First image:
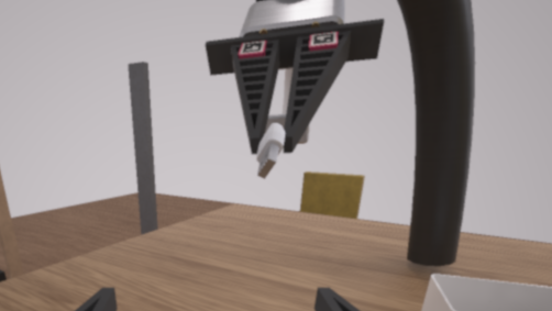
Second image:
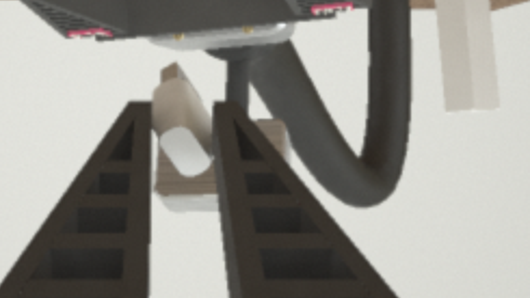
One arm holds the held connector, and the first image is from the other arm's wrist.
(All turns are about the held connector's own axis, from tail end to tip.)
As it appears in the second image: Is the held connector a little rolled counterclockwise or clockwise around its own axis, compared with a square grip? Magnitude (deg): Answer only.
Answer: 31.7 degrees counterclockwise
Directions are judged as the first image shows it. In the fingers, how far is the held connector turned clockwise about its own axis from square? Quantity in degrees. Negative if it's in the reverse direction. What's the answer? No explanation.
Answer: 31.7
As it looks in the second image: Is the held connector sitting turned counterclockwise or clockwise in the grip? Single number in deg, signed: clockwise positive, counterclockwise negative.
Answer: -31.7
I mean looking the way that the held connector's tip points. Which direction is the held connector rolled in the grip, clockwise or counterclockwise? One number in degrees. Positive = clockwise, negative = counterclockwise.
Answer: -31.7
